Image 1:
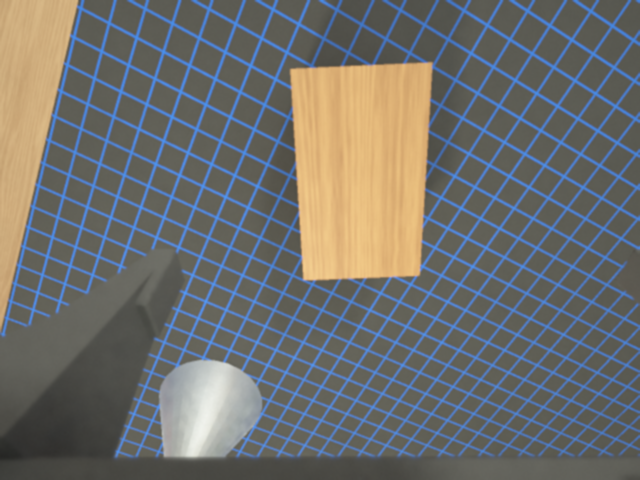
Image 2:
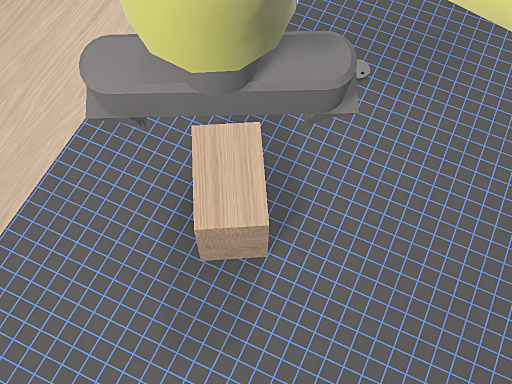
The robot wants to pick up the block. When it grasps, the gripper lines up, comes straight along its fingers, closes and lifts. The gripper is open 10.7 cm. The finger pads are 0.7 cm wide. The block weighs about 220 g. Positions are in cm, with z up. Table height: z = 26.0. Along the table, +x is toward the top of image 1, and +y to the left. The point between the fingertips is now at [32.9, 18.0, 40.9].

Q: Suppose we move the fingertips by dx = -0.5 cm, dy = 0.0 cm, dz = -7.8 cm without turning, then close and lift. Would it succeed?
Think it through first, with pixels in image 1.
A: Open fingertips: [245, 205] and [481, 205]
Their height above the table: 7.1 cm
Way in: clear.
Between the pads: nothing. They close 0.4 cm short of it.
Answer: No

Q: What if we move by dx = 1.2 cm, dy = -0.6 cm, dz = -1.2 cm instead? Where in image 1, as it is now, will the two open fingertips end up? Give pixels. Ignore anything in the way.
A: [214, 203] and [623, 203]

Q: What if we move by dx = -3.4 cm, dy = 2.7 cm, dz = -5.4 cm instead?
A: [173, 286] and [429, 286]

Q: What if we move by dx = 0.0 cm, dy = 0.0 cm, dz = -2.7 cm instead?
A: [213, 229] and [552, 229]

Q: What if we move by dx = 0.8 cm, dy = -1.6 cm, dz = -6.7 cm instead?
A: [277, 181] and [536, 181]

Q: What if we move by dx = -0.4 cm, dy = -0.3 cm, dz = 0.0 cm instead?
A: [196, 281] and [629, 281]

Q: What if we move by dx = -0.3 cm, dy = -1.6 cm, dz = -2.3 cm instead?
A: [263, 244] and [611, 244]
